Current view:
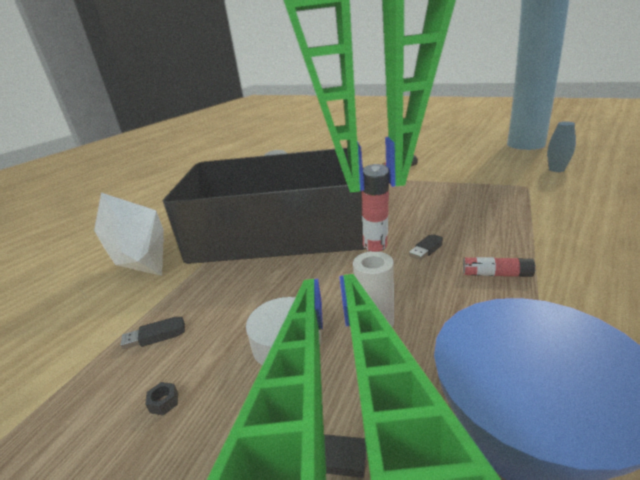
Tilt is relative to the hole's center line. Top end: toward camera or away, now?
toward
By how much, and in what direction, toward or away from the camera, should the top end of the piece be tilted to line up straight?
9° away from the camera
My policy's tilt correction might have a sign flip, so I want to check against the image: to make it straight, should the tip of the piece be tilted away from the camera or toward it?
The tip should be tilted toward the camera.
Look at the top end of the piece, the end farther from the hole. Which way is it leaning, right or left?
Right
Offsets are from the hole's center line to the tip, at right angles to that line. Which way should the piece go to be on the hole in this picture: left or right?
left
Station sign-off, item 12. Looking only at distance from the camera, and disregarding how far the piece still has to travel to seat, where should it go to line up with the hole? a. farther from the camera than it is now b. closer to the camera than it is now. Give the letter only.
a
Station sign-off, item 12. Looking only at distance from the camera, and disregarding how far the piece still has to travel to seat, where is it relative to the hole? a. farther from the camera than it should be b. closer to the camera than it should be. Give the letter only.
b
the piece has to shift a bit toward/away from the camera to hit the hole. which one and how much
away, 9.9 mm
